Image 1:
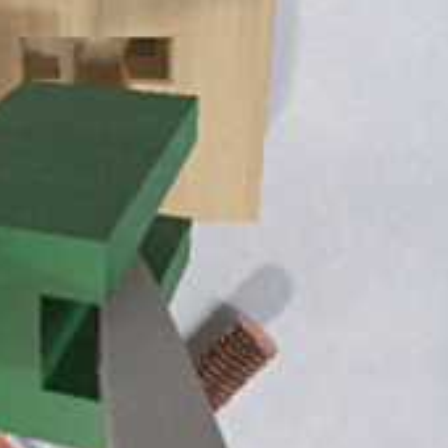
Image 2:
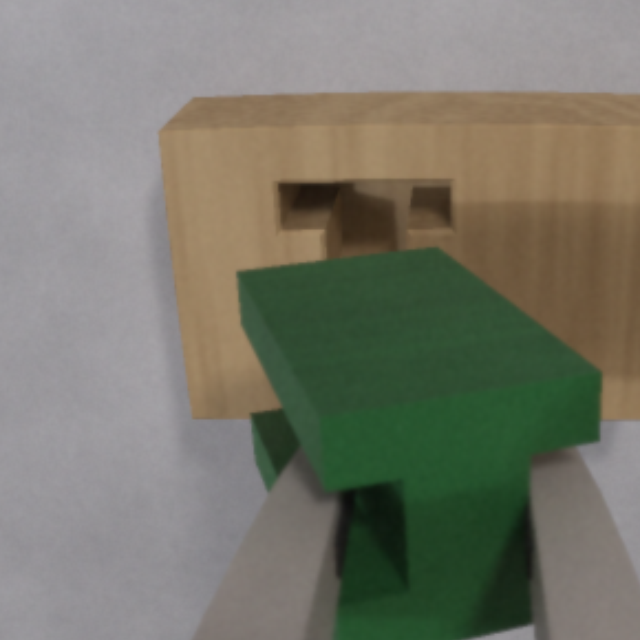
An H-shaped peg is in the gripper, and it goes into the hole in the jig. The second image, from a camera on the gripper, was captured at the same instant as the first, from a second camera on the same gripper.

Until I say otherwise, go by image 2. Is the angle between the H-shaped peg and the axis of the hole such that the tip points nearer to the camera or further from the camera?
further
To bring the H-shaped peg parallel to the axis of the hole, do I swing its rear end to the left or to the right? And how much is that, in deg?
left, 18.2°
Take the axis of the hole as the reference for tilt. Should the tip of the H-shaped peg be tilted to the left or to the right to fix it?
The tip should be tilted to the right.
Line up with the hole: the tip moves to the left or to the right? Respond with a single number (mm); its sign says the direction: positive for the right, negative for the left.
0
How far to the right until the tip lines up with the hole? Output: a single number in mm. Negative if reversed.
0
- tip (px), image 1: [108, 170]
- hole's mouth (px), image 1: [95, 109]
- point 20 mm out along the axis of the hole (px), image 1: [100, 131]
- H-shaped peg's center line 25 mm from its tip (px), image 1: [69, 223]
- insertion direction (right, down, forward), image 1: [0.00, -0.33, 0.95]
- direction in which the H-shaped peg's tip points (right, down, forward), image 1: [0.34, -0.39, 0.85]
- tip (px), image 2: [344, 355]
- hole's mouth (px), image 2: [366, 264]
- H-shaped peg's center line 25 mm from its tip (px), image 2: [384, 410]
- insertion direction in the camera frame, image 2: [0.00, -0.47, 0.88]
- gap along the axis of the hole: 45 mm
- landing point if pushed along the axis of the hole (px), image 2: [366, 259]
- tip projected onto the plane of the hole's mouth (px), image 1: [95, 114]
